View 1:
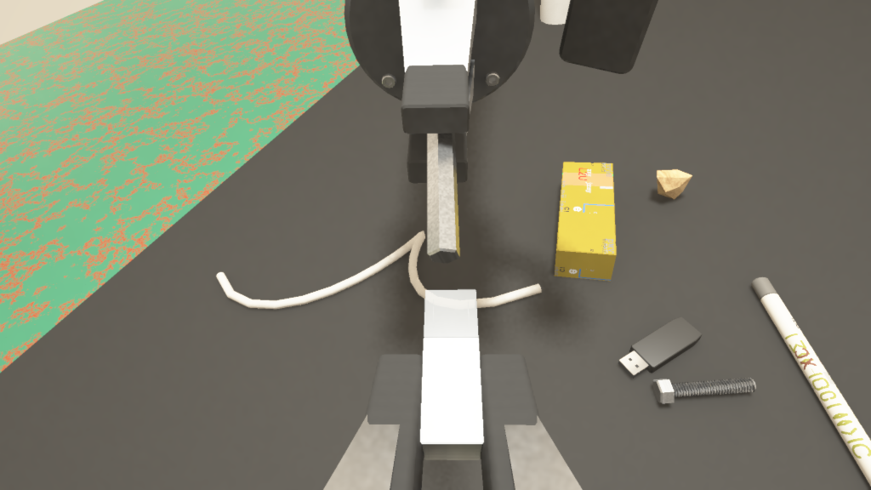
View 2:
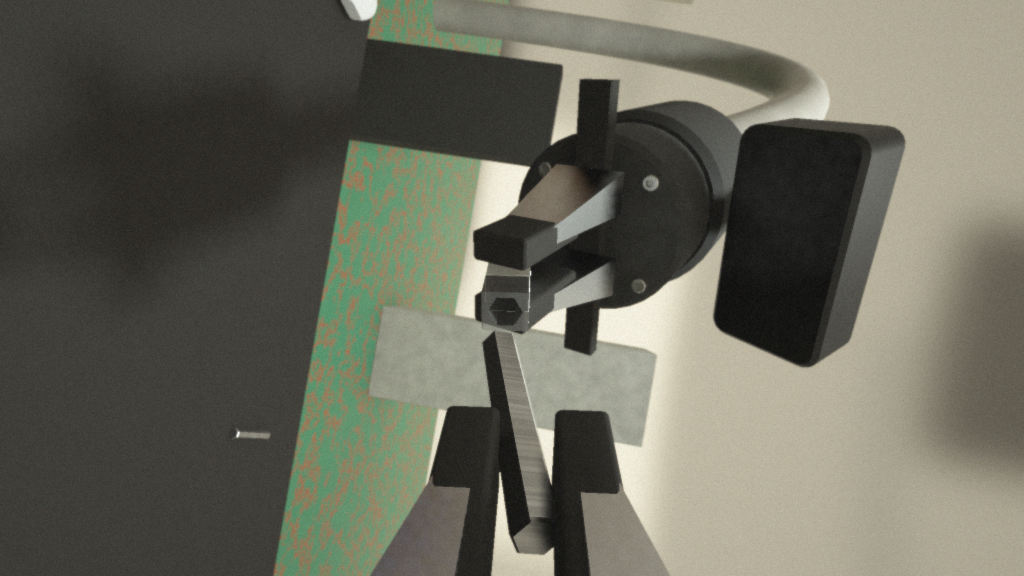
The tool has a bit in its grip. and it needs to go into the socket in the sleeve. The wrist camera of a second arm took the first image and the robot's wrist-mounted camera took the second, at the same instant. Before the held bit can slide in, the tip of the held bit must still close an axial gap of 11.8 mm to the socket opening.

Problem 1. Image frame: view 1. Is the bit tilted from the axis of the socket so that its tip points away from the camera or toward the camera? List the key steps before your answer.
Tip at [443, 257]
30 mm back along its center line: [441, 148]
If it were straight, that would be at [444, 162]
The difference has a component of 15.5 px toward the camera
At about 3.1 px/mm, that's 15.5 / 3.1 = 5.0 mm
Its tail end leans asin(5.0 / 30) = 10° that way, so its tip points away from the camera
Final answer: Away
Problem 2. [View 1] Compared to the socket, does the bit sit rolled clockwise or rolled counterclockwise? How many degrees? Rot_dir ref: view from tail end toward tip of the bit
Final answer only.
Clockwise, 13 degrees
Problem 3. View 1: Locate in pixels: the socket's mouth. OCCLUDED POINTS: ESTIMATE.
[450, 304]
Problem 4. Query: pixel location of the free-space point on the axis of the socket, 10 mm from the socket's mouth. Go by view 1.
[450, 262]
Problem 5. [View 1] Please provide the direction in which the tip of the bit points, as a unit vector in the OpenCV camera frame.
[0.01, 0.88, -0.48]
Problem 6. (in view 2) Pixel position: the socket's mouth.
[505, 311]
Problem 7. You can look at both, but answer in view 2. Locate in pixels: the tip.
[499, 343]
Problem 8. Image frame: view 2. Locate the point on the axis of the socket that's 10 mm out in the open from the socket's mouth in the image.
[502, 333]
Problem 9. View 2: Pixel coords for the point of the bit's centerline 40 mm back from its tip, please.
[529, 498]
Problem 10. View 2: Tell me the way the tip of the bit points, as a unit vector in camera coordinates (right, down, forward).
[-0.12, -0.42, 0.90]
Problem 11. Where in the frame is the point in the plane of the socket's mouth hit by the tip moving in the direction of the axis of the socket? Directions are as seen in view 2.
[502, 317]
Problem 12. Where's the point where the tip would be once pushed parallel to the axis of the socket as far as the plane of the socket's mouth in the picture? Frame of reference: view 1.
[443, 305]
